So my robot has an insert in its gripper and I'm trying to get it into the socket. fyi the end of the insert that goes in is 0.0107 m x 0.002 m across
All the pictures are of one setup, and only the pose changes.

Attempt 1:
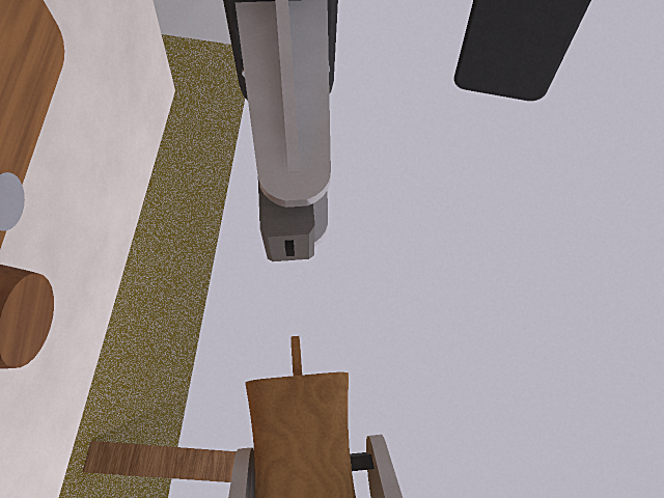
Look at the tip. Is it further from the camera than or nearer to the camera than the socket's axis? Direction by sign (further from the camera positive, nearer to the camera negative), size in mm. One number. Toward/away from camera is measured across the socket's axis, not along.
0.0
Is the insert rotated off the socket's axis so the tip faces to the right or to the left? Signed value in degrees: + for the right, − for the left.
0
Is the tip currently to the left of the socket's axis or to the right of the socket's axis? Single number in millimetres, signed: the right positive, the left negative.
0.0
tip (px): [295, 340]

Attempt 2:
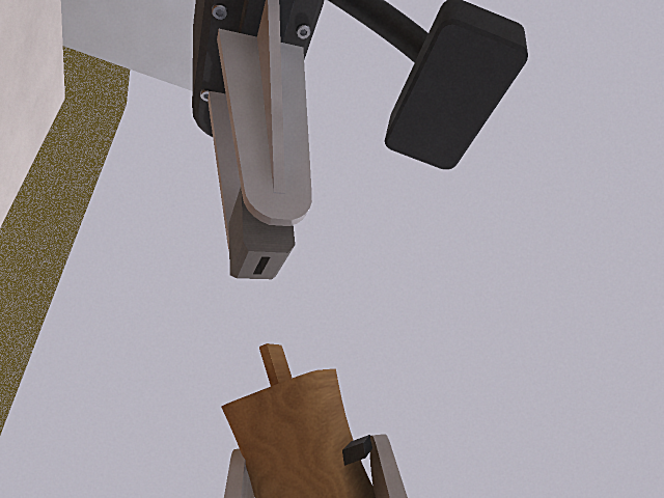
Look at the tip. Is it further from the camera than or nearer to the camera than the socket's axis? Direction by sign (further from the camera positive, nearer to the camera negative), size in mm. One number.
-4.4
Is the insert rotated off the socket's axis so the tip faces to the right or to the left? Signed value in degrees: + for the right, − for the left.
-13
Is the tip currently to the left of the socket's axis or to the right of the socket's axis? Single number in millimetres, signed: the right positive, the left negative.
1.1
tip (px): [270, 345]

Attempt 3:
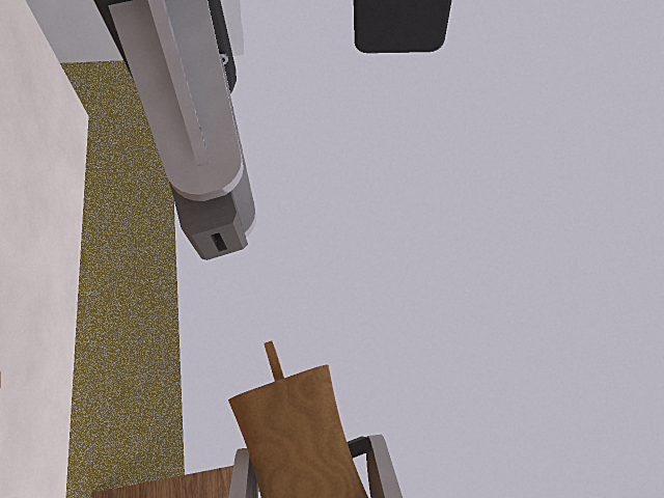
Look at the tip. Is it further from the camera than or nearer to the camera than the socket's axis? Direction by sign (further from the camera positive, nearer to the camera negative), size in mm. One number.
1.6
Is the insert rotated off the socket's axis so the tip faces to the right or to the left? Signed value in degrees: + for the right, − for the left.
0
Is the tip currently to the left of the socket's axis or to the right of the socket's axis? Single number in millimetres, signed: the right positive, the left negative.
4.8
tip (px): [269, 345]

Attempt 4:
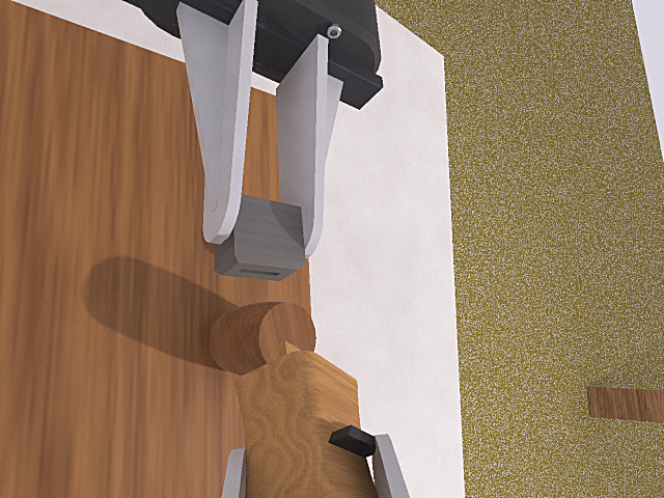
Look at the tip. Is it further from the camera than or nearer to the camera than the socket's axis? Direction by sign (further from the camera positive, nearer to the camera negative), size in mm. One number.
4.4
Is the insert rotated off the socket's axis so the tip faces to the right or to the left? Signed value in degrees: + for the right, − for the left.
-2
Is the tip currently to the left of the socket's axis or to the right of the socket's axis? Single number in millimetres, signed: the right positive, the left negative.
7.7
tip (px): [294, 349]
